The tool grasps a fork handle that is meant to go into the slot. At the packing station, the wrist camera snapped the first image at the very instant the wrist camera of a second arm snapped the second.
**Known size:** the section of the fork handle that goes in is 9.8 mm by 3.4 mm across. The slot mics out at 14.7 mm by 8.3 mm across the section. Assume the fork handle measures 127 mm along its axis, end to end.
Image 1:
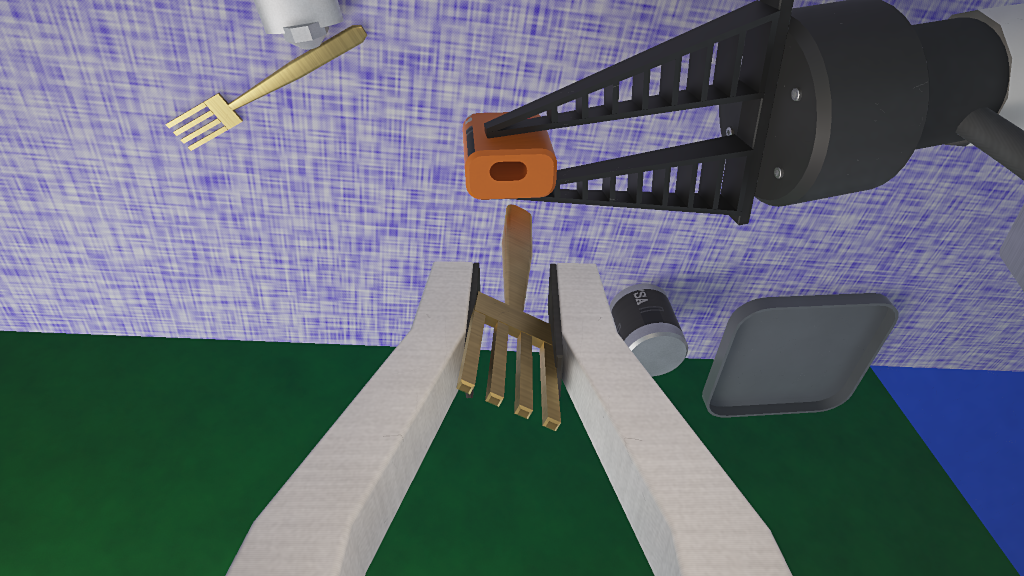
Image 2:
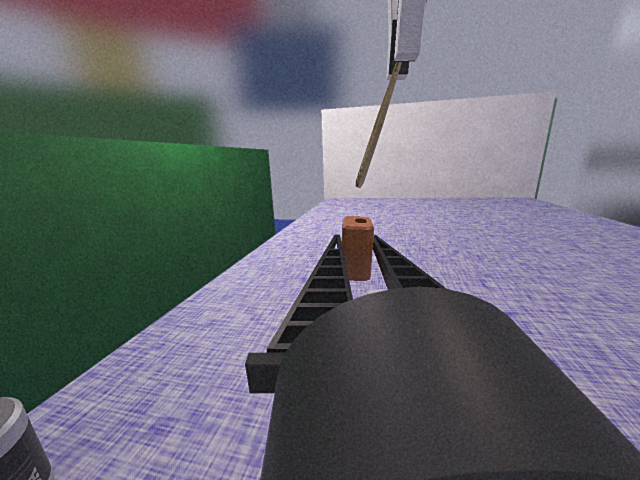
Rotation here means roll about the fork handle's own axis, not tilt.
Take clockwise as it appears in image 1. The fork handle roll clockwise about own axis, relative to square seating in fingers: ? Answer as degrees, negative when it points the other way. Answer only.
+26
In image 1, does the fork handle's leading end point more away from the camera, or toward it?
Away
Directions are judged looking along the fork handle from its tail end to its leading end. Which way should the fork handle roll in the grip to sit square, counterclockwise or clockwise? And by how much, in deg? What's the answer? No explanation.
Counterclockwise, 26 degrees
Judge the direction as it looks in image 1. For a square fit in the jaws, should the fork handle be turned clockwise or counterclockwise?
Counterclockwise
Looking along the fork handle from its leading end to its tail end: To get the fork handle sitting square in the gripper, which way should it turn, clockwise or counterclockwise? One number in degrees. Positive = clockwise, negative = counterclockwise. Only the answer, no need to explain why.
+26
